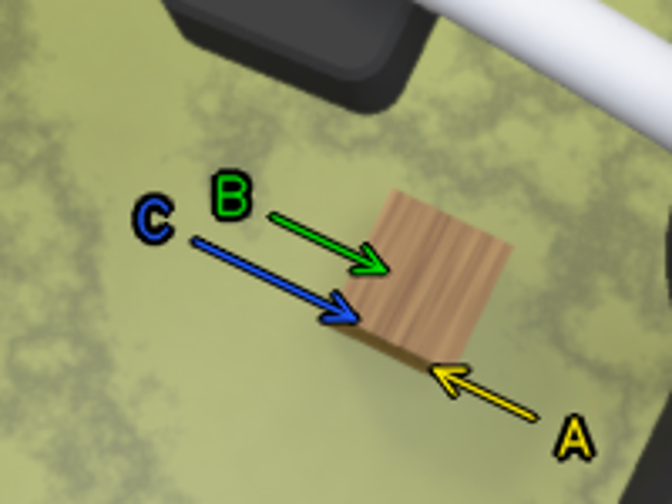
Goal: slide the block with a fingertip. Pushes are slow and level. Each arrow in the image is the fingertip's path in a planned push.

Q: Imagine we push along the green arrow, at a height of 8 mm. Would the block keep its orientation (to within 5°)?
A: Yes.
